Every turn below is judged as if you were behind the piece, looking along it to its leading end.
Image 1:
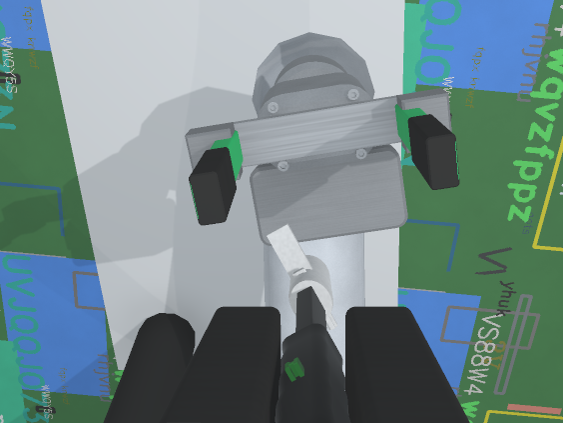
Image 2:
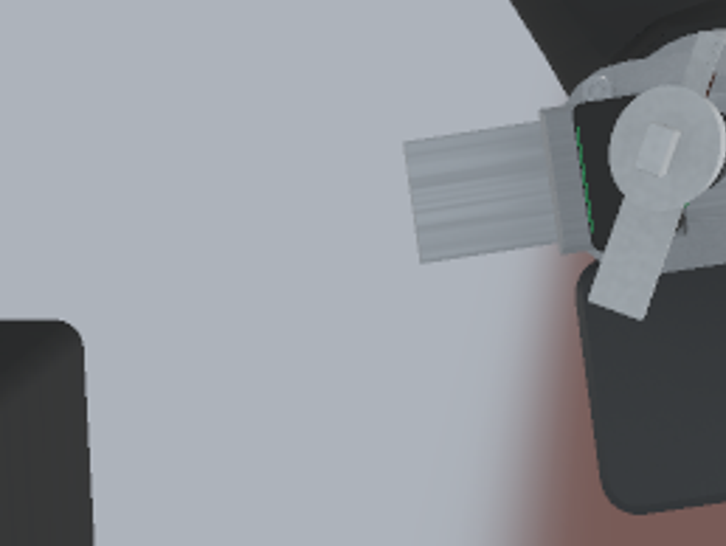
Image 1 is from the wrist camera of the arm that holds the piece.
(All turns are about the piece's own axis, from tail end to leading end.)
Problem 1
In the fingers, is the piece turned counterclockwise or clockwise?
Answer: Counterclockwise
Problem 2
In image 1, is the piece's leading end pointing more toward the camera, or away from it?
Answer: Away
